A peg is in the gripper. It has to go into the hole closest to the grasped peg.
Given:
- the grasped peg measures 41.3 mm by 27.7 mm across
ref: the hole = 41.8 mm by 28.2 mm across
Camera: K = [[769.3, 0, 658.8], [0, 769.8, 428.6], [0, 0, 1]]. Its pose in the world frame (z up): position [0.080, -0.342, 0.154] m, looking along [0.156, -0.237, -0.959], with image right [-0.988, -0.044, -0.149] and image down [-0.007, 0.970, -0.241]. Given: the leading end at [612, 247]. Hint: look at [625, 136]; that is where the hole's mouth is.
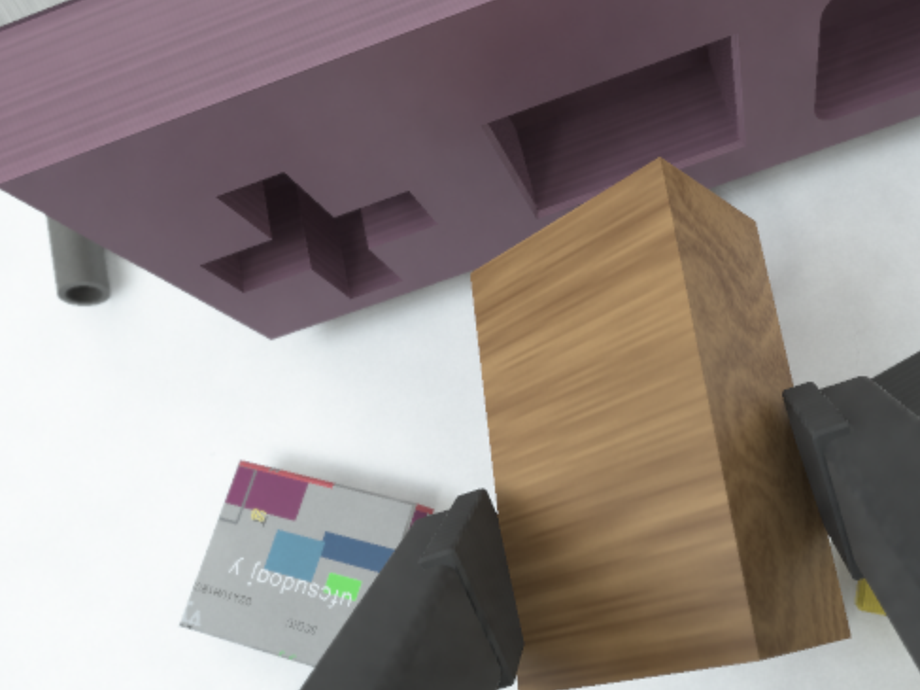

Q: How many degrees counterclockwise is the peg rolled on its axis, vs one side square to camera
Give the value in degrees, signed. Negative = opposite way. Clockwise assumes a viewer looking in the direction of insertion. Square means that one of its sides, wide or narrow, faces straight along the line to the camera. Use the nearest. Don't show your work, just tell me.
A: 35

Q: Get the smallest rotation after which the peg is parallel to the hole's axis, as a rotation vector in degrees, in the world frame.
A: [0, 0, 7]

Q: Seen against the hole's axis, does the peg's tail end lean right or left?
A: left

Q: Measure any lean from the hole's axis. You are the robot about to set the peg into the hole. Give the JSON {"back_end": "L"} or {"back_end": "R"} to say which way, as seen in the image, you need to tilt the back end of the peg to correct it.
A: {"back_end": "R"}

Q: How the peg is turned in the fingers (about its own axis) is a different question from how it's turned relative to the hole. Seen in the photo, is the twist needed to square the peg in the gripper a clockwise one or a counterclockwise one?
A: It's a clockwise twist.

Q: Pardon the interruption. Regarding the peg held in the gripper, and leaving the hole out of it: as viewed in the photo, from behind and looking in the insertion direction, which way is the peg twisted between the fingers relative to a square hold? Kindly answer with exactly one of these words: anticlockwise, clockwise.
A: anticlockwise

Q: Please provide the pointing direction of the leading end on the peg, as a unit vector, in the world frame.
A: [0.21, -0.98, 0.00]

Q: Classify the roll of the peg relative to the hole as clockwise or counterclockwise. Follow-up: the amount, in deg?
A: counterclockwise, 28 degrees

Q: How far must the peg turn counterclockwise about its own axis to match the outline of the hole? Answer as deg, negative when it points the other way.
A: -28

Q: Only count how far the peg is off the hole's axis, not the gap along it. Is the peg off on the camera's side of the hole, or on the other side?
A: the camera's side

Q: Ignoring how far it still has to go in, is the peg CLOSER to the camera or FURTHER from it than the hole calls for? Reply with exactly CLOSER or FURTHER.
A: CLOSER

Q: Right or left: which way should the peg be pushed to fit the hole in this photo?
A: It should be pushed to the right.

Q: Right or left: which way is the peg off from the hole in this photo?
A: It's off to the left.

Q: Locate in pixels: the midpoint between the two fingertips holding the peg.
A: [653, 501]

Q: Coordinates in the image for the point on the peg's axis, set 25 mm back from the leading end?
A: [636, 384]

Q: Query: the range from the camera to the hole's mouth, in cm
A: 14.8 cm

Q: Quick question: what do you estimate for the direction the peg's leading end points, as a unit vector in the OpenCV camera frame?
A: [-0.17, -0.95, 0.26]

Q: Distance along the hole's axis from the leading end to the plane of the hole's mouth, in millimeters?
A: 20.9 mm

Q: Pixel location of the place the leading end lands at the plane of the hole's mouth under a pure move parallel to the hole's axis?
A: [582, 147]
